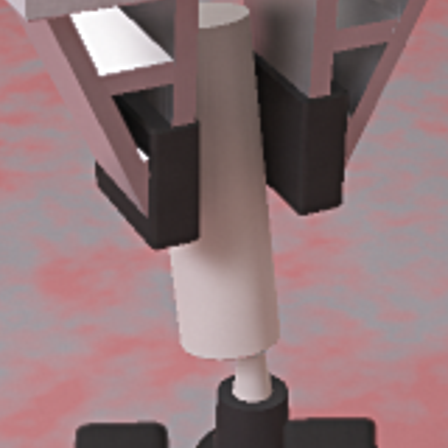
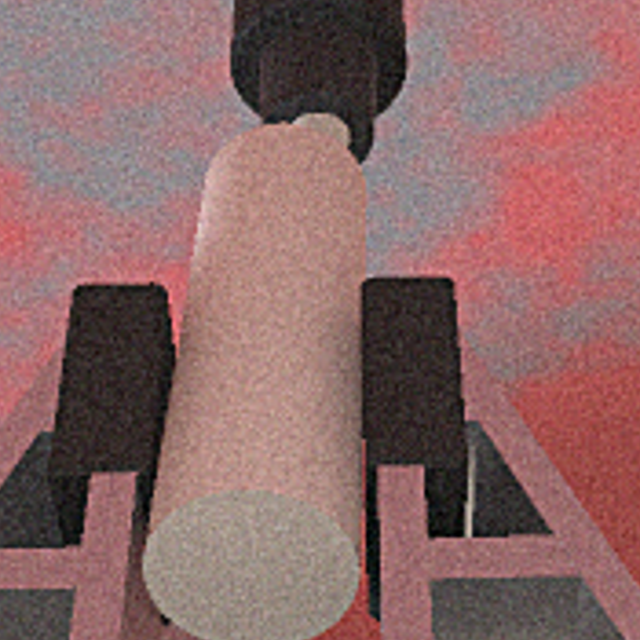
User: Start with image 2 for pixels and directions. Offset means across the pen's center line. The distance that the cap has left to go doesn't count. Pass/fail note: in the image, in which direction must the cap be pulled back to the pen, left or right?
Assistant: Right

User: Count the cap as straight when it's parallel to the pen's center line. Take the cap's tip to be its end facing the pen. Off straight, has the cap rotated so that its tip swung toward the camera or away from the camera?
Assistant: Away from the camera

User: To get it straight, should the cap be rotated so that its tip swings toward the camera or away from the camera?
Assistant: Toward the camera

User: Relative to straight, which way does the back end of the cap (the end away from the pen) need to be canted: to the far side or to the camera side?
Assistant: Far side

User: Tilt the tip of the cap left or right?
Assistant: Left

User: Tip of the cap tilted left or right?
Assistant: Right

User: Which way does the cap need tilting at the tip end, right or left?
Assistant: Left

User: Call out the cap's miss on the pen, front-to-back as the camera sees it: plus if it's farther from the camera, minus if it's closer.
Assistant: -1 mm

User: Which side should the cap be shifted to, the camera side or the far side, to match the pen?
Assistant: The far side, 1 mm.

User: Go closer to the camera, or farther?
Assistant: Farther.
